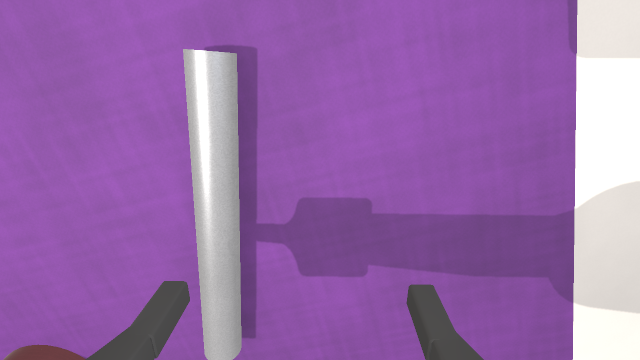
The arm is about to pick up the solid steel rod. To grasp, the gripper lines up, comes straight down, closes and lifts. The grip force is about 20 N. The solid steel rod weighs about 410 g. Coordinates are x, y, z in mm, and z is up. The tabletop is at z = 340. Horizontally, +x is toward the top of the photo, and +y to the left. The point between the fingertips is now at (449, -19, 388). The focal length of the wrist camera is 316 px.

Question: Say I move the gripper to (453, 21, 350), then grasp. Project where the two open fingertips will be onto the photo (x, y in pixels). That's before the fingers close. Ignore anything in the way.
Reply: (139, 229) and (307, 231)

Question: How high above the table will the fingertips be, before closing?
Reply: 10 mm

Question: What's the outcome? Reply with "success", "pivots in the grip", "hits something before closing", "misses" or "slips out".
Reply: success

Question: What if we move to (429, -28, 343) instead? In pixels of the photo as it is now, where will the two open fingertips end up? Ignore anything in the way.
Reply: (245, 264) and (400, 267)

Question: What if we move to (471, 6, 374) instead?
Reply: (135, 221) and (341, 224)

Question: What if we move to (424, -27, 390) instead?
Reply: (215, 343) and (422, 347)

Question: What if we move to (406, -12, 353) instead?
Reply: (214, 310) and (370, 313)

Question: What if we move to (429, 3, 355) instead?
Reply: (178, 278) and (343, 280)

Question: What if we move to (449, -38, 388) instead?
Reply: (236, 291) and (455, 294)
